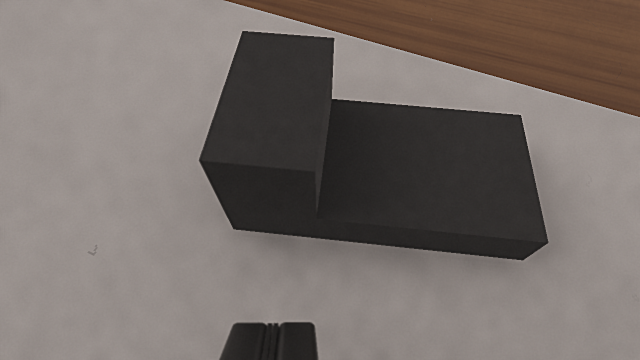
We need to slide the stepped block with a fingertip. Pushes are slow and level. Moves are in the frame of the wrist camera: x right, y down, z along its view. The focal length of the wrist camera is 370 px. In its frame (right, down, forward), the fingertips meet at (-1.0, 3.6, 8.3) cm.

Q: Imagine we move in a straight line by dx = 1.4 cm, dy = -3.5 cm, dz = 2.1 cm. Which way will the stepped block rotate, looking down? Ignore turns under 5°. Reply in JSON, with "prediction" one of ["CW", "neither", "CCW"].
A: {"prediction": "neither"}

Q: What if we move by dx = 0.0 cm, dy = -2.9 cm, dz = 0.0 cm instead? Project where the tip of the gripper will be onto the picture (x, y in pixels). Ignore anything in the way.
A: (274, 210)

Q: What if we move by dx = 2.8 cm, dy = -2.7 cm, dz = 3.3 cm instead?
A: (377, 207)

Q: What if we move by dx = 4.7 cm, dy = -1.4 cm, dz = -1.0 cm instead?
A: (507, 292)

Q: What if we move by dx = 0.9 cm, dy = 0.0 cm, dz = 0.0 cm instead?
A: (312, 339)
